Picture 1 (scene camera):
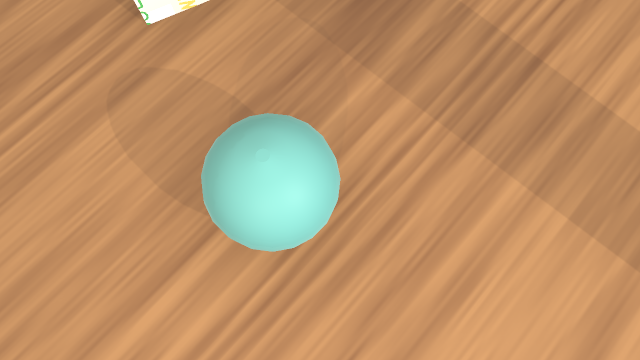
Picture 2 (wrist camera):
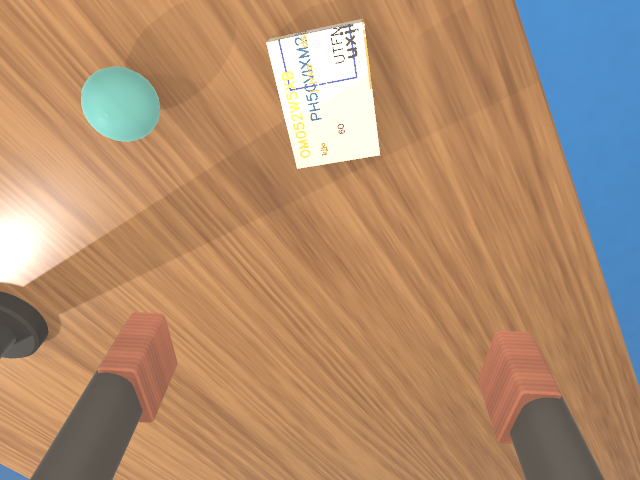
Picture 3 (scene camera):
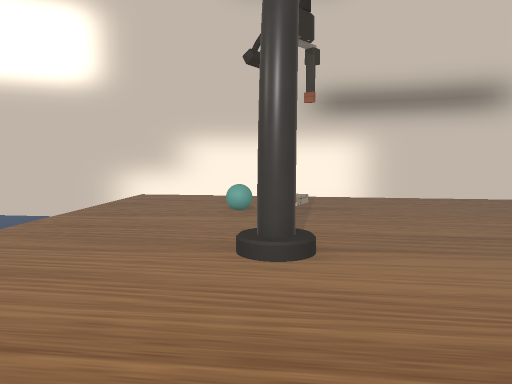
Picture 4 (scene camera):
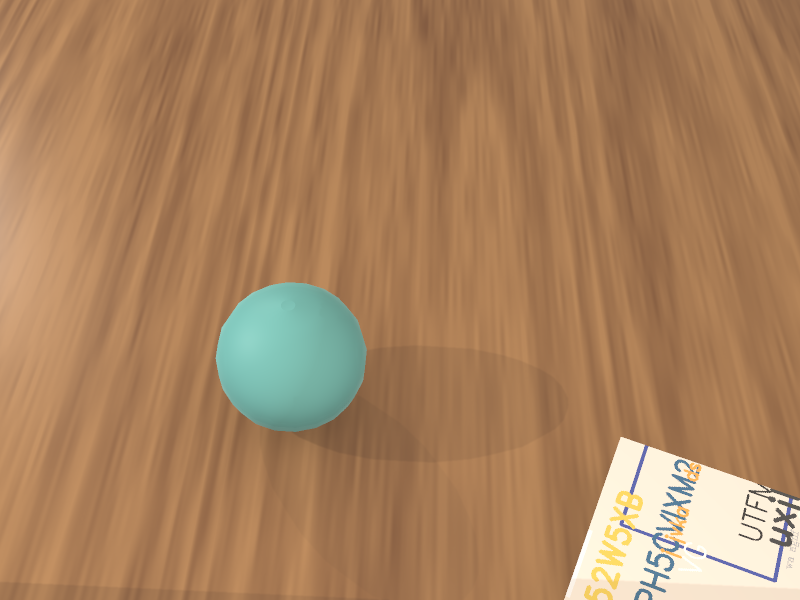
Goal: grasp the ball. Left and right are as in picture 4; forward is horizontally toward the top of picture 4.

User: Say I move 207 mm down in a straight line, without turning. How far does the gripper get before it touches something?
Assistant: All the way
